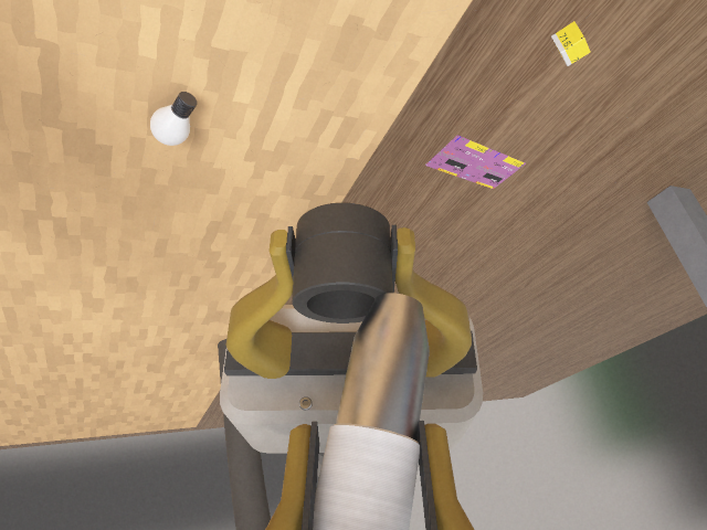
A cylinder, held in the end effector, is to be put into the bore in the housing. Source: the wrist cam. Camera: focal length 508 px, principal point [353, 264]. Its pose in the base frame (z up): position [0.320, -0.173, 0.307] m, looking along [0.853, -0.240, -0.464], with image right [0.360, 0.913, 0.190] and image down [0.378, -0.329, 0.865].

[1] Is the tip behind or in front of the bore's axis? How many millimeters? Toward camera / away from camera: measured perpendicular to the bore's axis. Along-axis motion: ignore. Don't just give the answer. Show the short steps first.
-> Tip at [398, 303], bore at [342, 305]
Gap along the axis ≈ 1.4 mm
Pushed straight in, it lands at [398, 298]
Its miss has a component of 5.7 px toward the viewer
Scale that way ≈ 1.54 px/mm
Offset = 5.7 / 1.54 = 3.7 mm
Answer: In front, 3.7 mm
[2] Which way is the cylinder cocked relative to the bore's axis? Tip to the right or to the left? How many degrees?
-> Right, 12°
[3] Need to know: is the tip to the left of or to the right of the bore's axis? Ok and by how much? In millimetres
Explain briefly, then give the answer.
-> Tip at [398, 303], bore at [342, 305]
Gap along the axis ≈ 1.4 mm
Pushed straight in, it lands at [398, 298]
Its miss has a component of 56.0 px to the right
Scale that way ≈ 3.83 px/mm
Offset = 56.0 / 3.83 = 14.6 mm
Answer: Right, 14.6 mm
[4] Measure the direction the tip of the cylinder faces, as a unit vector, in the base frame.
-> [0.13, 0.36, -0.92]
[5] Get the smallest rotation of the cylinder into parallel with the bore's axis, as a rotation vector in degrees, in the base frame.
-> [-11, 4, 0]
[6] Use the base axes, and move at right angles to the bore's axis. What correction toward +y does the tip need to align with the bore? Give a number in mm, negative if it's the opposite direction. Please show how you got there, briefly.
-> Move to the right ≈ -14.6 mm, along [0.33, 0.93, 0.19]
Move away from the viewer ≈ 3.7 mm, along [0.94, -0.33, 0.00]
y: -14.6 × 0.93 + 3.7 × -0.33 = -14.8 mm
Answer: -14.8
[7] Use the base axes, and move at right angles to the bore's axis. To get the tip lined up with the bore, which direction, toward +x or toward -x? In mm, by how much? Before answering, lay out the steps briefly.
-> Move to the right ≈ -14.6 mm, along [0.33, 0.93, 0.19]
Move away from the viewer ≈ 3.7 mm, along [0.94, -0.33, 0.00]
x: -14.6 × 0.33 + 3.7 × 0.94 = -1.3 mm
Answer: -x, 1.3 mm
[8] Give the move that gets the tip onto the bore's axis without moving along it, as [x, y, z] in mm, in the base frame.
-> [-1.3, -14.8, -2.7]
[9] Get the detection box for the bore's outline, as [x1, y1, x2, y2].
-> [306, 290, 378, 318]
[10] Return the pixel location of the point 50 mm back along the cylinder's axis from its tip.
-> [360, 517]
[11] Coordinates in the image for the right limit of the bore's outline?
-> [378, 304]
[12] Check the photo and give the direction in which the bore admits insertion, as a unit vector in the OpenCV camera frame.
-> [0.00, -0.88, 0.47]
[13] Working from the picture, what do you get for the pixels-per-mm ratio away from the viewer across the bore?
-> 1.5
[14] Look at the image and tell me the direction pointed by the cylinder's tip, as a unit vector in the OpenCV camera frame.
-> [0.20, -0.87, 0.45]
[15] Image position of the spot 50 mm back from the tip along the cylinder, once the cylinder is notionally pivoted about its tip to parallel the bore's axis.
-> [409, 522]
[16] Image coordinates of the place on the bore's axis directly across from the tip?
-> [342, 310]
